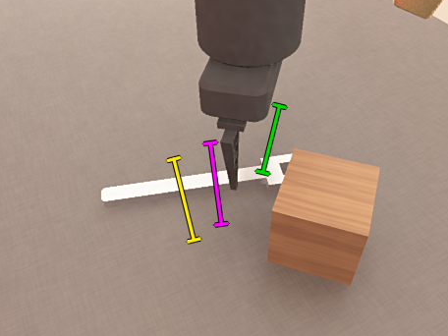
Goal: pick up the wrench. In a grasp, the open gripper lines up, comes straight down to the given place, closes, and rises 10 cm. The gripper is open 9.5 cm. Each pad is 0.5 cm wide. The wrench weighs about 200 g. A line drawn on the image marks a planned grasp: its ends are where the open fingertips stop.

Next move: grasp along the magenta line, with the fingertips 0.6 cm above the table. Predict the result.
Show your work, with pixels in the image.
Open fingertips: (210, 143) and (221, 224)
Way in: clear.
The fingers overlap it by 0.3 cm from their tips.
Width at the pads: 1.4 cm
Once gripped, the pads press on it head-on.
Weight: about 200 g
Center of mass: (213, 182), 0.2 cm horizontally from the middle of where it's gripped
The pads can hold that.
Answer: It's held firmly, and lifts cleanly.
